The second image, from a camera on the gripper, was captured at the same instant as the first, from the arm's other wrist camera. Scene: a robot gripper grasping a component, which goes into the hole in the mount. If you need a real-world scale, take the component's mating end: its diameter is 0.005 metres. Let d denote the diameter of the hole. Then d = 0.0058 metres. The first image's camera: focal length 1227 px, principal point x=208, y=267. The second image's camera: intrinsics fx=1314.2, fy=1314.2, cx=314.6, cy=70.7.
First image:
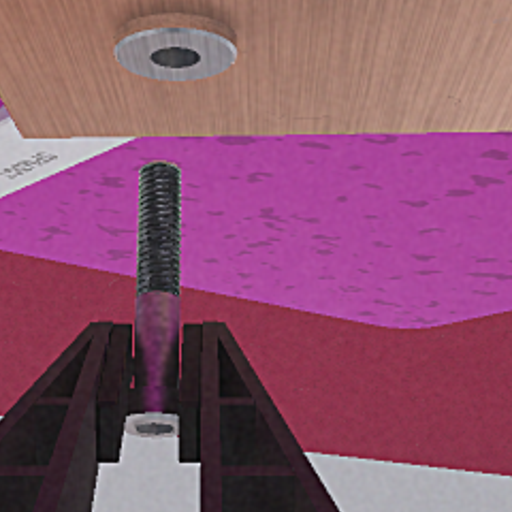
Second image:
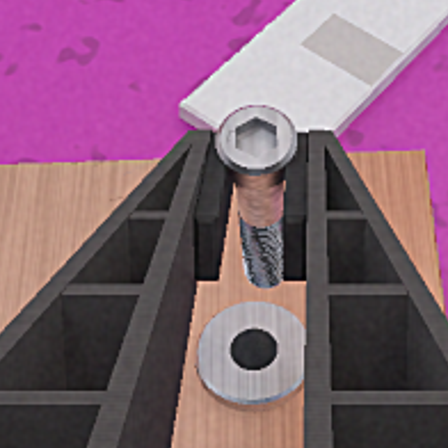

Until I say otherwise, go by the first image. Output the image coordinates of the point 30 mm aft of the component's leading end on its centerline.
x=155, y=424
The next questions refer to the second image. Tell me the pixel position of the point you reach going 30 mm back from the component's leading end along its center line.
x=256, y=139
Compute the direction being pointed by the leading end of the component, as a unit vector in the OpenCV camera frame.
[0.00, 0.54, 0.84]
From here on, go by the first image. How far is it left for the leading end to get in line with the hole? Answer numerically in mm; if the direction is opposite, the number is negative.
-2
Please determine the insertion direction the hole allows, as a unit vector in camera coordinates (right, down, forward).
[0.00, -0.97, 0.25]
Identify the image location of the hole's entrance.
x=175, y=57
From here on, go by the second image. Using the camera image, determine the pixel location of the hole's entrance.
x=253, y=349
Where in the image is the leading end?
x=265, y=269
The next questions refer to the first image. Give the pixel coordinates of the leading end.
x=160, y=170
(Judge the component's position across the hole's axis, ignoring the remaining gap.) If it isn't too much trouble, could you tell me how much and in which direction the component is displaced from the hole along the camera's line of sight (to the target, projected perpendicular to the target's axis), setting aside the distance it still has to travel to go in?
3 mm away from the camera
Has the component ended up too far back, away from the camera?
Yes
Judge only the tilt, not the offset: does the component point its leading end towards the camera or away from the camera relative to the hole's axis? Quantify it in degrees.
away, 10°
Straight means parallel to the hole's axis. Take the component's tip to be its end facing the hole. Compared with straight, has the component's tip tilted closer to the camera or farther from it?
Farther from the camera.
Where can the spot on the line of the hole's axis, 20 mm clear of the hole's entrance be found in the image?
x=174, y=226
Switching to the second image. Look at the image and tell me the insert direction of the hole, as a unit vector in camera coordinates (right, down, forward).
[0.00, 0.68, 0.74]
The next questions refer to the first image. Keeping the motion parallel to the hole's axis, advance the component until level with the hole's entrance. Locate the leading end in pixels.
x=161, y=67
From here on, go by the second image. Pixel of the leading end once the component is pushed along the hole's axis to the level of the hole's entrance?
x=268, y=328
